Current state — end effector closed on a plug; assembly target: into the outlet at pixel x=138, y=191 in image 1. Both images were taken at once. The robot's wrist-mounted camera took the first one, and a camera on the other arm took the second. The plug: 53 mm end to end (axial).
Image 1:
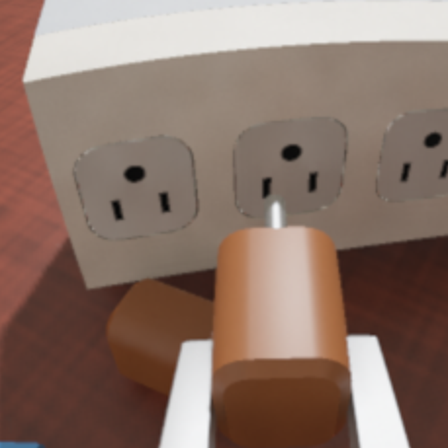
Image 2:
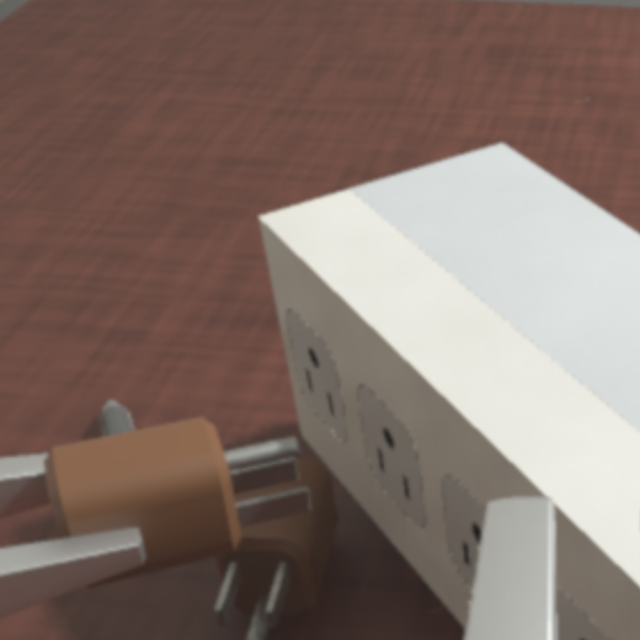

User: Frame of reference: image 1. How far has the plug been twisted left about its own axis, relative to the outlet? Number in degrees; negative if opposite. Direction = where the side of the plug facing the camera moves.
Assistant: 1

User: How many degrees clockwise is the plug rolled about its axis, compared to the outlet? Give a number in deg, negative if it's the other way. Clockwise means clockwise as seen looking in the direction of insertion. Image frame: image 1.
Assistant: -1

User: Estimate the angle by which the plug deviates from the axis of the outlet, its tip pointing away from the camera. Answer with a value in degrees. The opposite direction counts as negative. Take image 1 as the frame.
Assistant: 4

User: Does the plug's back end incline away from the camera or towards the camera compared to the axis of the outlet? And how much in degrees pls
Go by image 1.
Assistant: Towards, 4 deg

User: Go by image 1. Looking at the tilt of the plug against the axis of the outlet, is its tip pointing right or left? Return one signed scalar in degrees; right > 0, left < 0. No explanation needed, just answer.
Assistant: 11

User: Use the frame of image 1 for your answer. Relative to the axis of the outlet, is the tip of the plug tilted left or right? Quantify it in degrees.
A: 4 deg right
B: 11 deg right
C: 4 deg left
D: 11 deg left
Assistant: B
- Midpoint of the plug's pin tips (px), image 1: (275, 220)
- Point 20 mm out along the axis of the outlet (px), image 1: (142, 245)
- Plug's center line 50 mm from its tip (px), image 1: (281, 400)
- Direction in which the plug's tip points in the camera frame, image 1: [-0.03, -0.77, 0.64]
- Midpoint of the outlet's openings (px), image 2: (317, 376)
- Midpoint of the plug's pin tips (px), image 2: (300, 465)
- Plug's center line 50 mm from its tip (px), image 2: (75, 517)
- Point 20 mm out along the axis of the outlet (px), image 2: (244, 403)
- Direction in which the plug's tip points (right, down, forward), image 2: [0.91, -0.22, 0.36]
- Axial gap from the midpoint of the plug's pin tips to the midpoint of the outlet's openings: 19.3 mm
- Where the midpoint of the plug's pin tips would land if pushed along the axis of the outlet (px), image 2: (374, 435)
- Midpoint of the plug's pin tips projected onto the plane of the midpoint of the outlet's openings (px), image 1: (259, 171)

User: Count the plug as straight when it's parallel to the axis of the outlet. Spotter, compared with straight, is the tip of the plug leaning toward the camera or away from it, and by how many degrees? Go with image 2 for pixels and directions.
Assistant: Toward the camera, 7°

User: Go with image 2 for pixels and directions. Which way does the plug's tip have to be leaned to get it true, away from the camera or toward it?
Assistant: Away
